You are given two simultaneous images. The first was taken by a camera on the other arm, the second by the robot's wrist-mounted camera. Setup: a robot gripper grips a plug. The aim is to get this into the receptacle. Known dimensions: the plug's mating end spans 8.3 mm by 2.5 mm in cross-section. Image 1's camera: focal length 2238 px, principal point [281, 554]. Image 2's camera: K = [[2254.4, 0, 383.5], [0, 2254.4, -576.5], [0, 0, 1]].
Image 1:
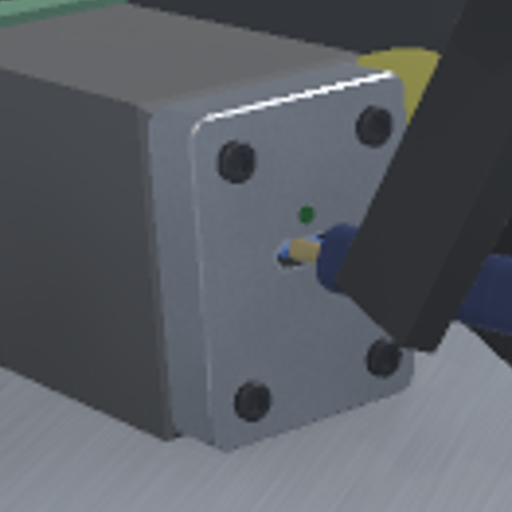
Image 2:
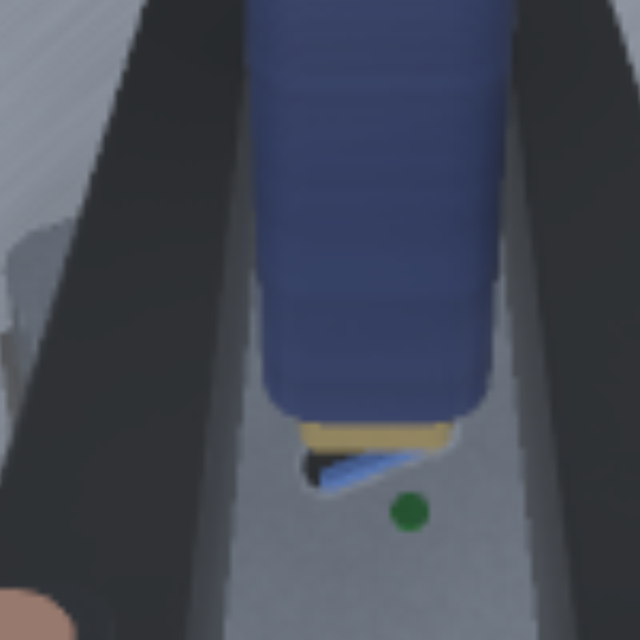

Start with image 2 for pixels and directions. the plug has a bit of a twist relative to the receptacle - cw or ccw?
cw
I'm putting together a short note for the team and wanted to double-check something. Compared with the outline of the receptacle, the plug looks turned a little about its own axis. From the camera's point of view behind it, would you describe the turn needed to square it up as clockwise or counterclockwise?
Counterclockwise
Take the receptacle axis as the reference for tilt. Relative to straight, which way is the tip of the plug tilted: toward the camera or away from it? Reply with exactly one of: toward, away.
away
